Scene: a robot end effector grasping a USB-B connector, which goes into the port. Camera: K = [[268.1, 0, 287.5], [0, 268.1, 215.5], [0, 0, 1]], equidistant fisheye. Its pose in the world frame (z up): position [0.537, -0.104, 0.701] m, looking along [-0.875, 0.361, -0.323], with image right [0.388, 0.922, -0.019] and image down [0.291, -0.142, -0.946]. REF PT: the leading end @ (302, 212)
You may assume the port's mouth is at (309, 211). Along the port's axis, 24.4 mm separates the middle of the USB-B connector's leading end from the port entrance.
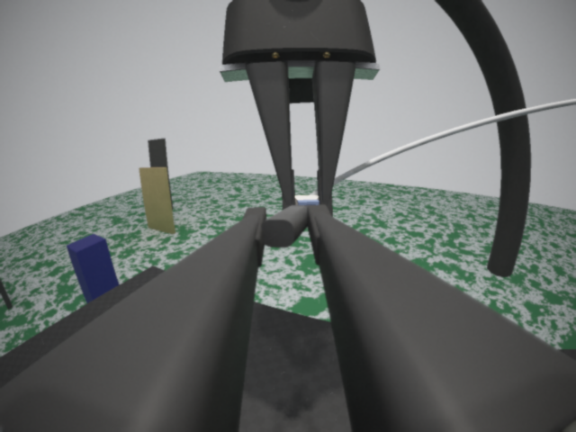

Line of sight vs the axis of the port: 10°
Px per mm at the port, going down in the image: 1.7
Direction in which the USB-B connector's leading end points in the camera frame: [0.23, -0.16, 0.96]
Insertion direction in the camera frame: [-0.01, -0.17, 0.99]
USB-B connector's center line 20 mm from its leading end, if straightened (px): (305, 219)
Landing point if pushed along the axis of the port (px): (300, 206)
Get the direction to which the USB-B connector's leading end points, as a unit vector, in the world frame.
[-0.79, 0.59, -0.16]
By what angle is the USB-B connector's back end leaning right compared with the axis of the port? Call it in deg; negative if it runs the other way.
-14
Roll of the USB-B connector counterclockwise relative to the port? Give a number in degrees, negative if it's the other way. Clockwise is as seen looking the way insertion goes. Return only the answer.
0
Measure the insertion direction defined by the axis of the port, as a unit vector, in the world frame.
[-0.91, 0.37, -0.16]
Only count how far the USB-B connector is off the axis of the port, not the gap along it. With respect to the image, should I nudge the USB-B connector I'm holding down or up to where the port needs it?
down
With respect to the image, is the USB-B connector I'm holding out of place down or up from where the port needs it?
up
